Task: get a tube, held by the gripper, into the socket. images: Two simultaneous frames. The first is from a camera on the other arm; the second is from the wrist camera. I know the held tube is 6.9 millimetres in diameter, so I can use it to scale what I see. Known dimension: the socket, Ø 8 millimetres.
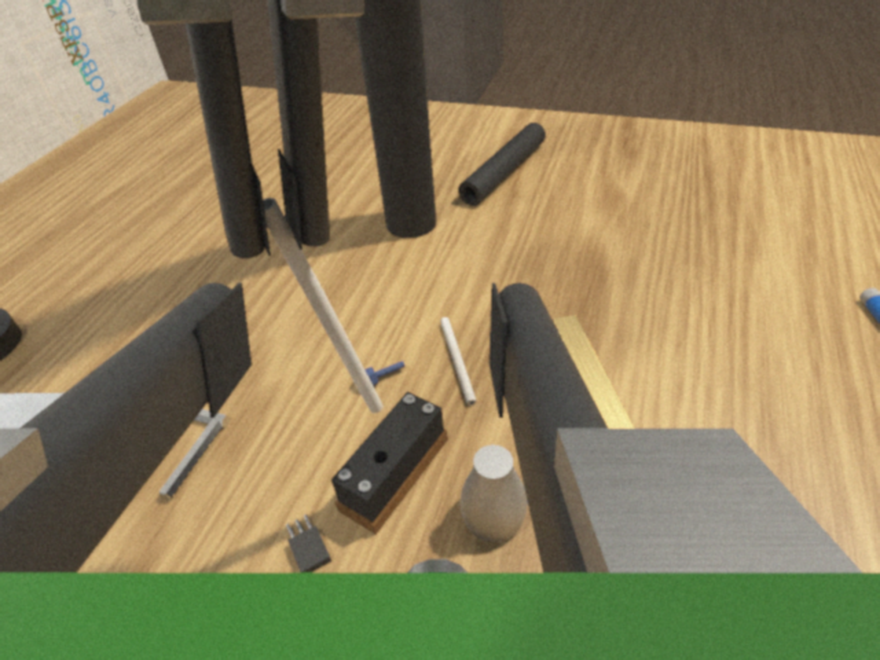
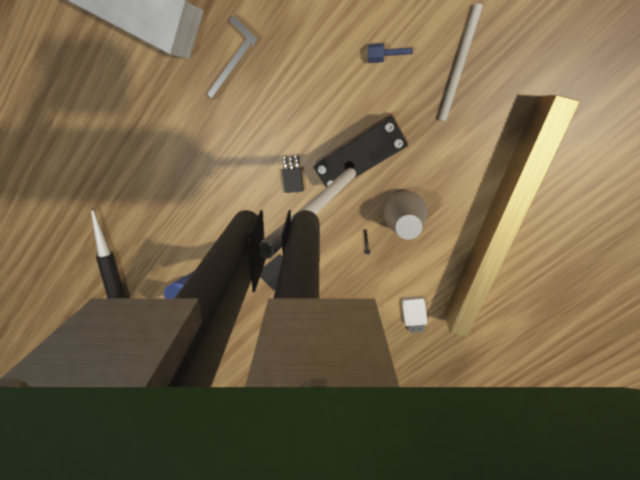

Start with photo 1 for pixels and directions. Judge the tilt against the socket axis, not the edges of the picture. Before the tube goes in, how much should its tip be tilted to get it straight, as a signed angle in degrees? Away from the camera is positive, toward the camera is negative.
-4°
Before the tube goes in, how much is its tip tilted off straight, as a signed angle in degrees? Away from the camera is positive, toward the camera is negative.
+4°
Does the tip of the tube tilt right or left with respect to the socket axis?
right
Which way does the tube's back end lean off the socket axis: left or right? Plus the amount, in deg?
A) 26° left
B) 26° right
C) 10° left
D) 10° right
C
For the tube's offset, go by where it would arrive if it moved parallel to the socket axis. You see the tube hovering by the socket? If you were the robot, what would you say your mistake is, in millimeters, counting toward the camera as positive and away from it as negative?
-2.2 mm
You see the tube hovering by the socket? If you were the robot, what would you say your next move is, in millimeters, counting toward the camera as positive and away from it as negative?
+2.2 mm
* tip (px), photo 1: (375, 407)
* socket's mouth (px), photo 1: (380, 457)
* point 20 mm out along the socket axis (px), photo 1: (375, 434)
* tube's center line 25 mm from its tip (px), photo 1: (360, 378)
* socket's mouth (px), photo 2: (349, 166)
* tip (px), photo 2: (350, 173)
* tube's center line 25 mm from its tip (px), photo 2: (340, 182)
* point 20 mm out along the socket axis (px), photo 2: (347, 170)
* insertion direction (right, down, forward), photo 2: [0.14, -0.35, 0.93]
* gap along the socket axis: 38.3 mm
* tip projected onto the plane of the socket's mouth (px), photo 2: (354, 164)
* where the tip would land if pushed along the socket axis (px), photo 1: (385, 452)
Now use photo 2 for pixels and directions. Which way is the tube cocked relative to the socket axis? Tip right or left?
right
